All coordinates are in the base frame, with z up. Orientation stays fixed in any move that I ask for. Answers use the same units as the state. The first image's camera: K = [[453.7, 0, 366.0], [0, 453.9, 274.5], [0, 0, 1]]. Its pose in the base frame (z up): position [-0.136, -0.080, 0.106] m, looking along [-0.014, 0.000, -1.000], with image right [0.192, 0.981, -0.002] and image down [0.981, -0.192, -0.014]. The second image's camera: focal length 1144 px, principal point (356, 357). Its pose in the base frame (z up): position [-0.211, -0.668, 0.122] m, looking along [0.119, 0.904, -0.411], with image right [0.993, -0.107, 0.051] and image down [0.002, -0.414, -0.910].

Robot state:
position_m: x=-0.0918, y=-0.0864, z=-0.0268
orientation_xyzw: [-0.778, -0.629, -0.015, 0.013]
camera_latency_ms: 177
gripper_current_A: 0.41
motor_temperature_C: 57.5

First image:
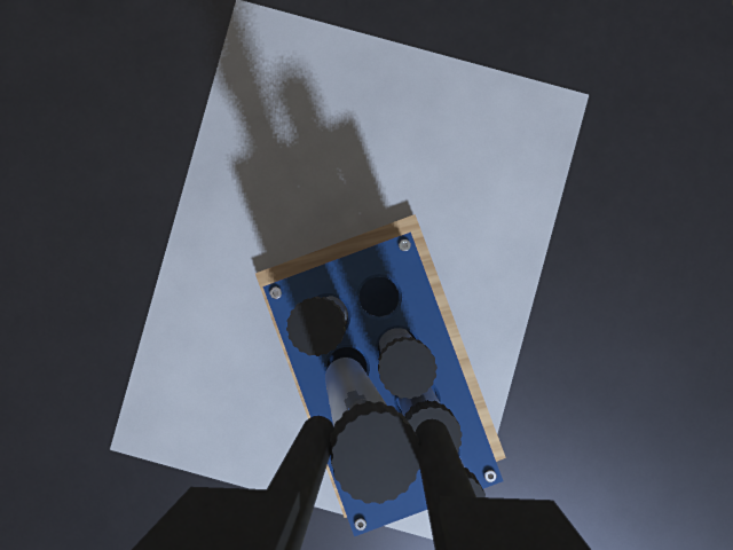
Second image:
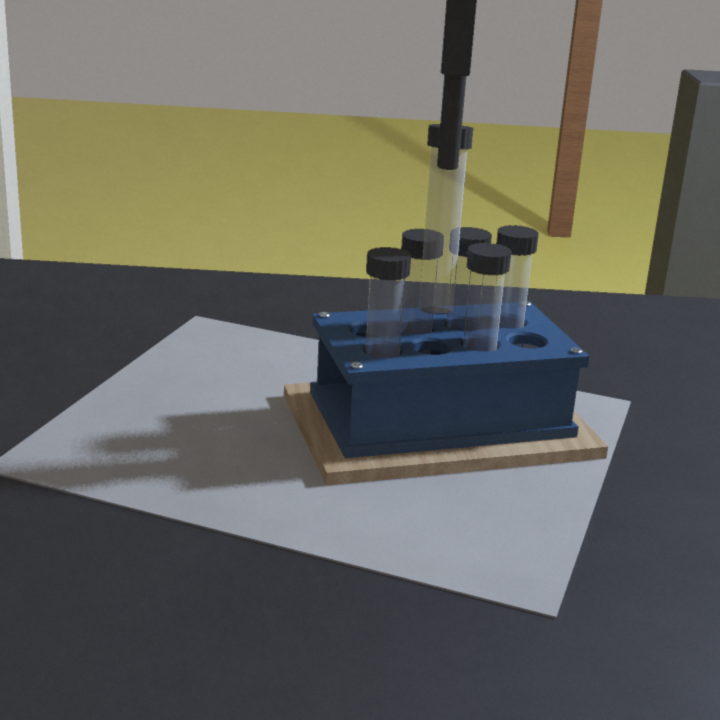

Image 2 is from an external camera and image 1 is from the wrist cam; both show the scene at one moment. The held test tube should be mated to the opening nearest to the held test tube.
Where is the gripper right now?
x=-0.0918, y=-0.0864, z=-0.0268
